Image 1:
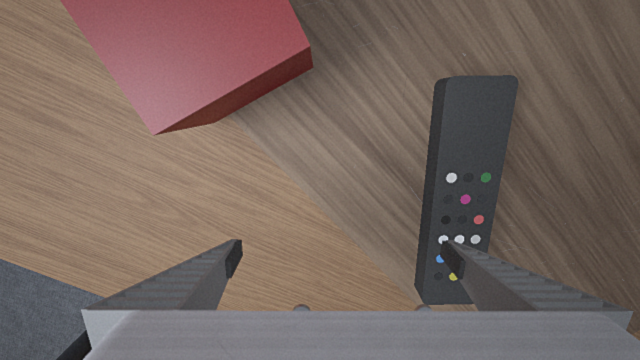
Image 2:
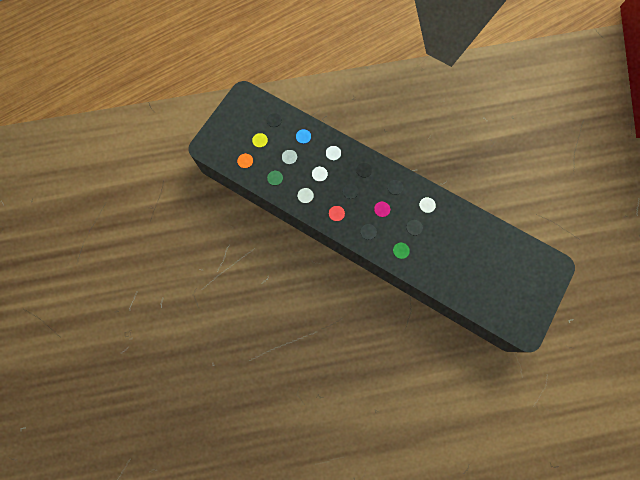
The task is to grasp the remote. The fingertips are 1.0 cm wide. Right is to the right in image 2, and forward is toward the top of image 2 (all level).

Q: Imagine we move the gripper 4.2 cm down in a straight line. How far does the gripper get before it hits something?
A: All the way
